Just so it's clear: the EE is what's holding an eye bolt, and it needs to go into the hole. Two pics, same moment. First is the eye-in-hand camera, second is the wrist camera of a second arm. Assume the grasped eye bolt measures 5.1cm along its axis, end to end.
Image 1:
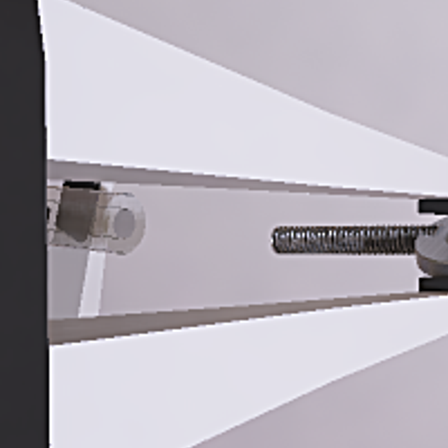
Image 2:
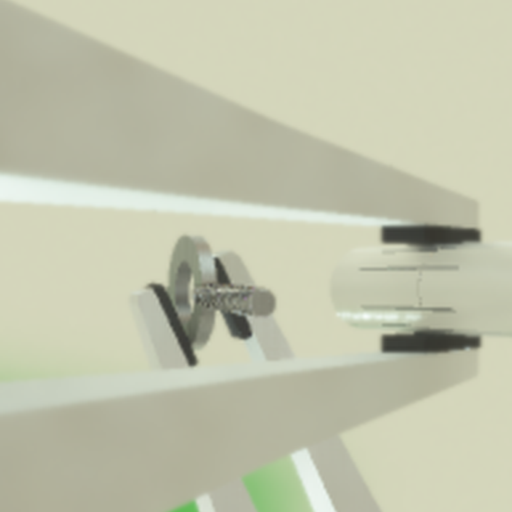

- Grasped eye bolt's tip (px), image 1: [278, 240]
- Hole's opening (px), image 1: [124, 223]
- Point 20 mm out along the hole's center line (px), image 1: [208, 233]
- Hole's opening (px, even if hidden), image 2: [366, 288]
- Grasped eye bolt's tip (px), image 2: [263, 303]
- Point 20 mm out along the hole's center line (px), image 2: [302, 287]
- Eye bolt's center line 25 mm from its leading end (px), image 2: [215, 296]
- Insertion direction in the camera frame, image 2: [0.55, -0.01, -0.83]
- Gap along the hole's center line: 37 mm
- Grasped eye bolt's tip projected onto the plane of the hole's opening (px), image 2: [375, 306]
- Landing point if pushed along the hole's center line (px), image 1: [113, 222]
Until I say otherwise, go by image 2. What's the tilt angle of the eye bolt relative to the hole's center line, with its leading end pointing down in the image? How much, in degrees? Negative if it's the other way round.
2
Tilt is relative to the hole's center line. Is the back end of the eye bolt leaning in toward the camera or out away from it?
away
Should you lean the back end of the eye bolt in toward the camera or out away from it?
toward
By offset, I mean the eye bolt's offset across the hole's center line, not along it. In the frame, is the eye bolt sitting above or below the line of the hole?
Below
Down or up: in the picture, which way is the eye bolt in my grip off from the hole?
down
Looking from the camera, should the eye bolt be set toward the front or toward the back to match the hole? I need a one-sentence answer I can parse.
It should be set toward the front.
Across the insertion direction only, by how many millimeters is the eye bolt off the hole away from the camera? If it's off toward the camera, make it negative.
+2 mm
